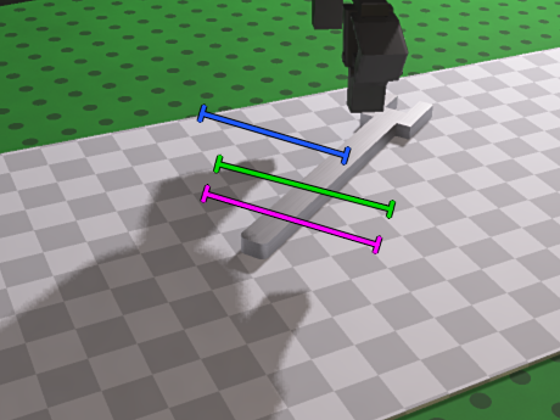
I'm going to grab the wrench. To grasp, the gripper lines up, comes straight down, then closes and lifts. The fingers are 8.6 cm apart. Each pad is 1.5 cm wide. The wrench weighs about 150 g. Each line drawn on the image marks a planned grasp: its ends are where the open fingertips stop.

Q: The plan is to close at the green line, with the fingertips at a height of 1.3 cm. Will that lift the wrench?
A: No.
